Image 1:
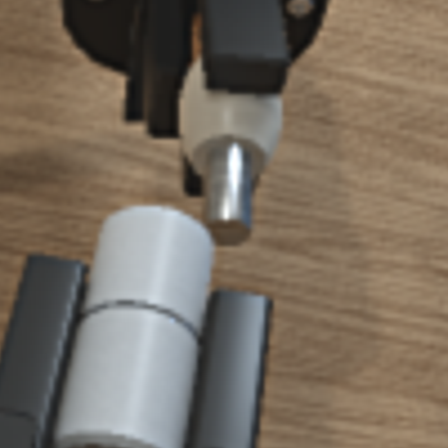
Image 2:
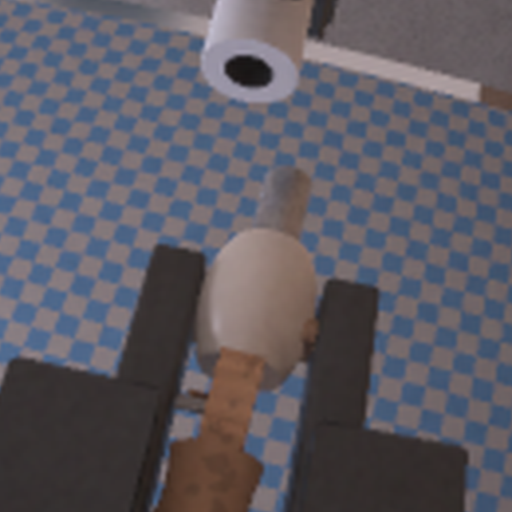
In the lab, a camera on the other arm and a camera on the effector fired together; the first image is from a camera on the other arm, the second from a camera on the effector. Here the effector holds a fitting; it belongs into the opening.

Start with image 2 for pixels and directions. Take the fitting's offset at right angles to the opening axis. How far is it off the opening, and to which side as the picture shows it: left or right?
8.6 mm to the right
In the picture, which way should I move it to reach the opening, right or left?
left
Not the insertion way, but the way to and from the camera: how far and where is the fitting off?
8.6 mm too far from the camera
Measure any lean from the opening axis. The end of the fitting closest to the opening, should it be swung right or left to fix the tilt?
It should be swung left.
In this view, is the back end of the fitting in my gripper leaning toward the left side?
Yes
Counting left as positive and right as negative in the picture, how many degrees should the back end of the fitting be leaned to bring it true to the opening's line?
-2.9°
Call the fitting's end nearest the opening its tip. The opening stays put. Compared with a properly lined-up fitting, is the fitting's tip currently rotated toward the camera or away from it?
The tip is rotated 4.6° away from the camera.
